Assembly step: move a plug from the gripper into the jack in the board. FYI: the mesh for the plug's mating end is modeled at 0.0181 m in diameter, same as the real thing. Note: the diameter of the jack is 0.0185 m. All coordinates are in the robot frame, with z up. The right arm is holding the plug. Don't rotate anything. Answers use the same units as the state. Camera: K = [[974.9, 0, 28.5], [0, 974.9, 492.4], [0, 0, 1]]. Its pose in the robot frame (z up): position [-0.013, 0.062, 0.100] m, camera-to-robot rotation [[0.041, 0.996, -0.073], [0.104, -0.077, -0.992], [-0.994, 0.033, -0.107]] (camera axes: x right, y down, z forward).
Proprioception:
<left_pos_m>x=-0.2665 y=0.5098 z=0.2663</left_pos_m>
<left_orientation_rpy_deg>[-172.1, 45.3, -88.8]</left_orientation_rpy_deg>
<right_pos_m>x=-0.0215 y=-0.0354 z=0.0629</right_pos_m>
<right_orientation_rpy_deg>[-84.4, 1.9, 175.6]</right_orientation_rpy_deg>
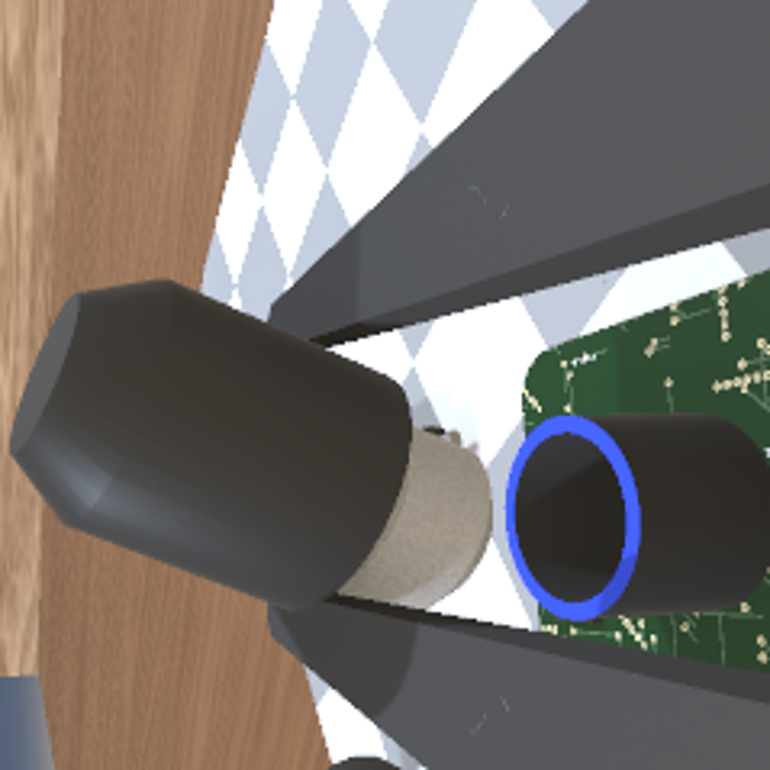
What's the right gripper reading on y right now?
-0.0354 m
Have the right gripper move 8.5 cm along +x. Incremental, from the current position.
x=0.0850 y=0.0000 z=0.0000
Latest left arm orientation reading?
[-172.1, 45.3, -88.8]
